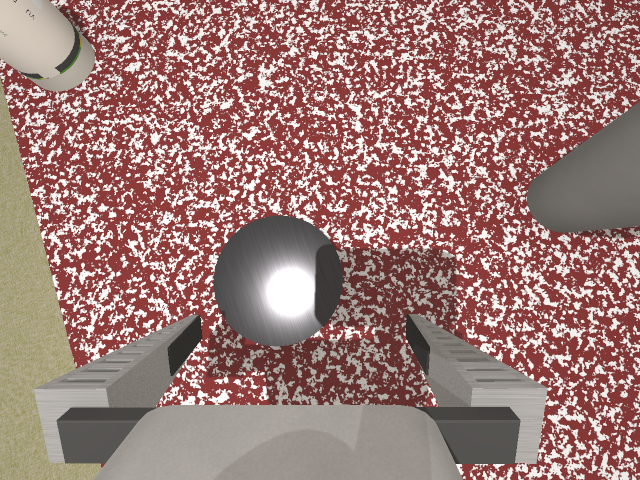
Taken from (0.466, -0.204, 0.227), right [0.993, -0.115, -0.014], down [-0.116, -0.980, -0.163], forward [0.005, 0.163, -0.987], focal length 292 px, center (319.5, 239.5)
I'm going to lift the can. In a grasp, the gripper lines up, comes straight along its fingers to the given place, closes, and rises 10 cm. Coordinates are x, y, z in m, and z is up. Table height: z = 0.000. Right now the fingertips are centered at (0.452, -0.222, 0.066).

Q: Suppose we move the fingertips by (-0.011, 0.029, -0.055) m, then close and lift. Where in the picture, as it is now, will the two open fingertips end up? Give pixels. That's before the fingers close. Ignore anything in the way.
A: (216, 278) and (364, 277)

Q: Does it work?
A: Yes
